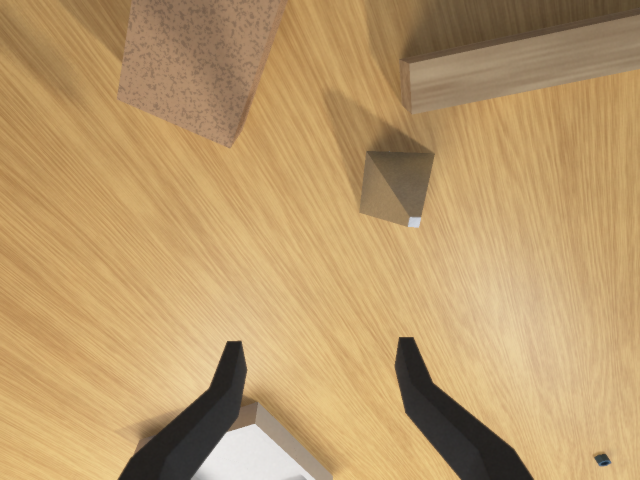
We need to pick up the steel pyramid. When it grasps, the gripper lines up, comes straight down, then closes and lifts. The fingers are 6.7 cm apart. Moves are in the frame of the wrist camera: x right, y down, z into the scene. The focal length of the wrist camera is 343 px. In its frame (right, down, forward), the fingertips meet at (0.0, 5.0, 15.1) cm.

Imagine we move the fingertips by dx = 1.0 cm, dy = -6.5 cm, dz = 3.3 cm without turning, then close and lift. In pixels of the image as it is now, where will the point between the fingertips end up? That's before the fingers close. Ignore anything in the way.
(338, 212)

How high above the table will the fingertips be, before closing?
2.8 cm

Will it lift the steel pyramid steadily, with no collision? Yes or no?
No

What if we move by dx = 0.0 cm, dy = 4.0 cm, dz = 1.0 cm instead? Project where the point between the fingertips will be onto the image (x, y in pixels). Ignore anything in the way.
(320, 431)

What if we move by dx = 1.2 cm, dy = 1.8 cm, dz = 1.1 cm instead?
(346, 383)

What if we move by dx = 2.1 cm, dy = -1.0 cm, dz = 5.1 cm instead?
(355, 308)

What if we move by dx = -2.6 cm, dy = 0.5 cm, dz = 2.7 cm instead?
(270, 346)
